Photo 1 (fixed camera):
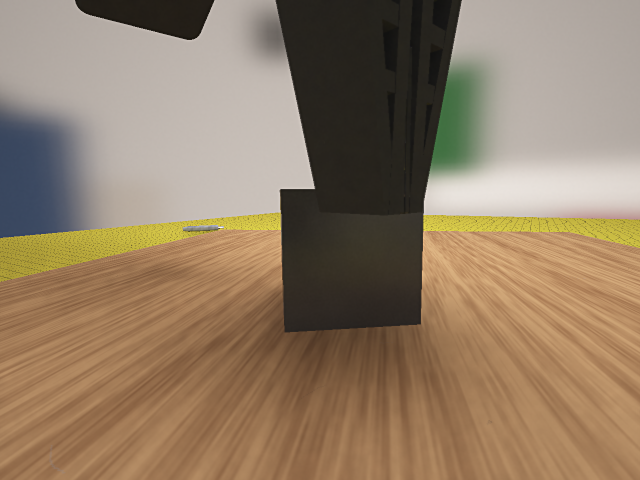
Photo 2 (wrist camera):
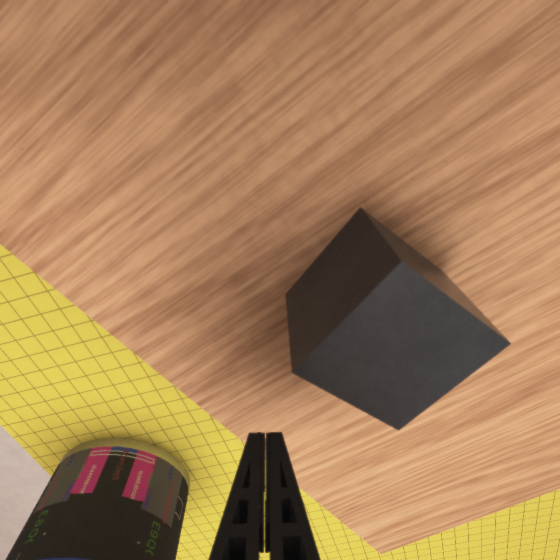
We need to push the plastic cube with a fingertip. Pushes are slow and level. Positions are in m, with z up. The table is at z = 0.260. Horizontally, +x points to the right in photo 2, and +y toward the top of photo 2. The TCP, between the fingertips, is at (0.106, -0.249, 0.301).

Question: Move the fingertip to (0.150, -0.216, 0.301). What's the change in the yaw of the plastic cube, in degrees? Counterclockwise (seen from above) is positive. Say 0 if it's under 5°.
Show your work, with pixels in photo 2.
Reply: The push goes from (265, 447) to (396, 379).
In photo 2, it goes mostly right.
The center of mass is at (378, 314). Projected to the push's height, it's at (394, 347).
The push's line passes below the center of mass.
Pushing right, below the center of mass, turns it counterclockwise.
Answer: 29

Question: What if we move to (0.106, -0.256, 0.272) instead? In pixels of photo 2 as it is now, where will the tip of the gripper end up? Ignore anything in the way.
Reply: (266, 400)
